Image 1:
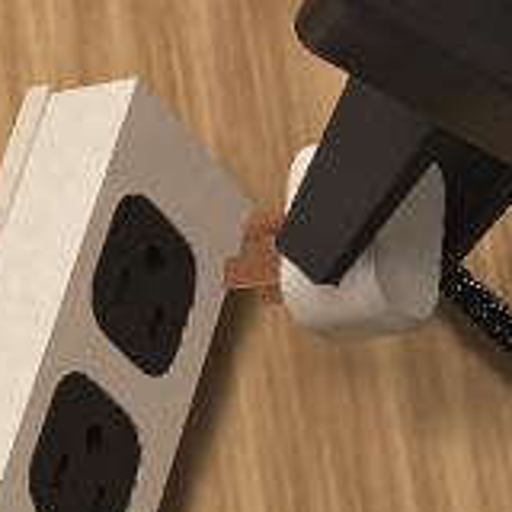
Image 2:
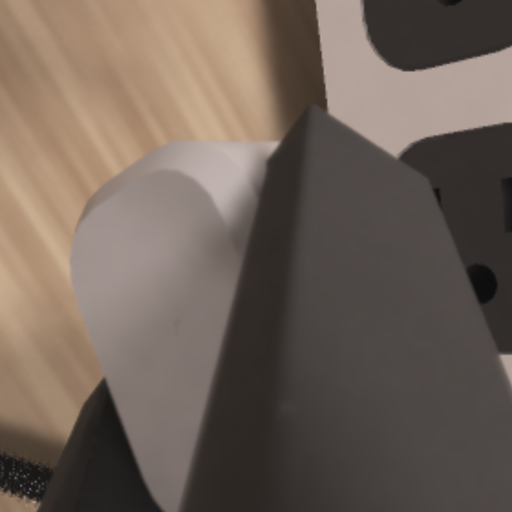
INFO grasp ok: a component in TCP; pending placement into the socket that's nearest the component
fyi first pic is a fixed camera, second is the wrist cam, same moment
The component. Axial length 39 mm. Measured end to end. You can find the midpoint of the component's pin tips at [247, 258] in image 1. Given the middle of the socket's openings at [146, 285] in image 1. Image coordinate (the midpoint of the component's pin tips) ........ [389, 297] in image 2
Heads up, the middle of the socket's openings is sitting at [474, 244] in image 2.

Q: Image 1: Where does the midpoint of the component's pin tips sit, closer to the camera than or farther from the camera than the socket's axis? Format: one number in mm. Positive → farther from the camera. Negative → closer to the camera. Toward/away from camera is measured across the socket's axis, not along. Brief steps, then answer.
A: Image 1: tip at [247, 258], socket at [146, 285]
Image 2: tip at [389, 297], socket at [474, 244]
Let g be the gap along the axis, d the offset away from image 1's camera, and s the offset downward in image 1
s ≈ -2.7 mm
In image 1 it looks 20.4 mm out along the axis: 0.8 g + 0.61 d = 20.4
In image 2 it looks 4.4 mm across the axis (down is positive): 0.53 d - 0.85 s = 4.4
Solving: g = 22.5 mm, d = 4.0 mm
=> 4.0
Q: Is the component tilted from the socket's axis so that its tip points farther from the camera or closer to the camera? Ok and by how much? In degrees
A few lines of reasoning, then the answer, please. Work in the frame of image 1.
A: If it were straight, the component would be seen about 55° from end-on
It's seen about 53° from end-on
Its tail end leans 55 - 53 = 2° closer to the camera, so its tip points farther from the camera
=> 2 degrees farther
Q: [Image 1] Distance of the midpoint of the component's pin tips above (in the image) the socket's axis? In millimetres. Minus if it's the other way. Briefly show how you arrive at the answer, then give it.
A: Tip at [247, 258], socket at [146, 285]
Gap along the axis ≈ 22.6 mm
Pushed straight in, it lands at [156, 270]
Its miss has a component of 13.6 px up in the image
Scale that way ≈ 4.96 px/mm
Offset = 13.6 / 4.96 = 2.7 mm
=> 2.7
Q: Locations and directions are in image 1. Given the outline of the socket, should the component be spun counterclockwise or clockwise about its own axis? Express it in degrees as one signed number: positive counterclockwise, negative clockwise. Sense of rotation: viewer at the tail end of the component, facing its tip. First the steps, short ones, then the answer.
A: Across its tip, its midline runs from [243, 297] to [250, 218]
Matched to the socket, that would run from [236, 292] to [257, 224]
So it's rolled about 17° counterclockwise
=> -17
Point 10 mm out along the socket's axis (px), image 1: [185, 280]
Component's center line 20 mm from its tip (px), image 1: [328, 244]
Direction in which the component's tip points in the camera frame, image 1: [-0.73, 0.05, 0.68]
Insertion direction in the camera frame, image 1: [-0.76, 0.03, 0.65]
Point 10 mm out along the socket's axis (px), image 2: [442, 251]
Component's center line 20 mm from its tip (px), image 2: [300, 323]
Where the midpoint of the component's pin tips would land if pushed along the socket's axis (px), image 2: [468, 276]
